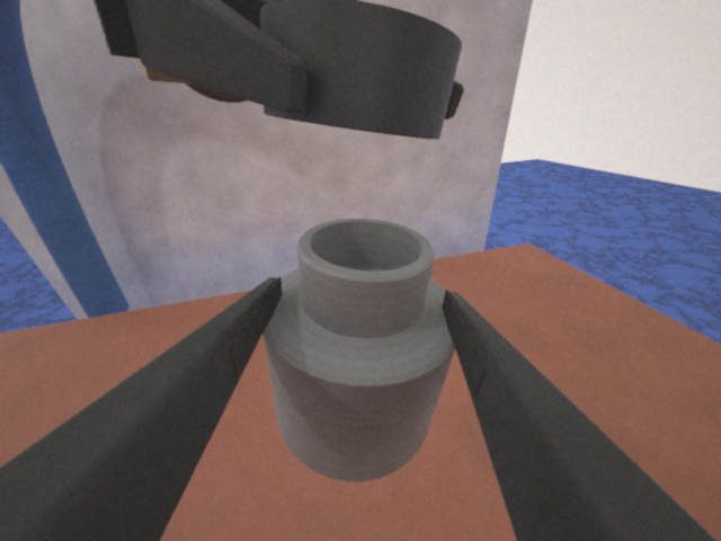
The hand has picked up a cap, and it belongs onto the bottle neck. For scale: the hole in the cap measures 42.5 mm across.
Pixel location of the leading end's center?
(353, 126)

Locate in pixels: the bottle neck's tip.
(366, 242)

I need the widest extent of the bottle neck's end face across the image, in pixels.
133 px

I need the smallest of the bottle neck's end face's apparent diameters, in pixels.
58 px

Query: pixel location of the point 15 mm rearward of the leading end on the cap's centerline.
(360, 58)

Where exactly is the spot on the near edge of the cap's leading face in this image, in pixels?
(350, 129)

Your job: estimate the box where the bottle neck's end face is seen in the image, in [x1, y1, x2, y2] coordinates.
[299, 218, 432, 277]

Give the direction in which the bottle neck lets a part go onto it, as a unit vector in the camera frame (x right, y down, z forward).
[-0.06, 0.86, 0.52]

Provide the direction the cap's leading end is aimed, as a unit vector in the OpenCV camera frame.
[-0.13, 0.87, 0.48]

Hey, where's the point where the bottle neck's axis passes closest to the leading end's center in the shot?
(374, 130)

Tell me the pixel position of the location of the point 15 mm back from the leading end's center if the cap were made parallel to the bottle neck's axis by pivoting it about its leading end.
(356, 58)

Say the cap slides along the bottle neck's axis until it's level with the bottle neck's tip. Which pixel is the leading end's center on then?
(349, 229)

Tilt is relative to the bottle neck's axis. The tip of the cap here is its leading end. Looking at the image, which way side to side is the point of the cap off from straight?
Left

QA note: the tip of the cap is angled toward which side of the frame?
Left

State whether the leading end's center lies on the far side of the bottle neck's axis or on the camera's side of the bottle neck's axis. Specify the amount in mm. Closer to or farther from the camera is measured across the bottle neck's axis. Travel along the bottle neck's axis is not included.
Far side, 8.9 mm

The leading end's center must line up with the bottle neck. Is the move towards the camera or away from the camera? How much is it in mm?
Towards, 8.9 mm

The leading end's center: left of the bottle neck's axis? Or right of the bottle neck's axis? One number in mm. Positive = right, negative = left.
-5.5

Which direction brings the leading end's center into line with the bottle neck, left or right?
Right

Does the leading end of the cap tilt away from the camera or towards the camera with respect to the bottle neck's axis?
Towards
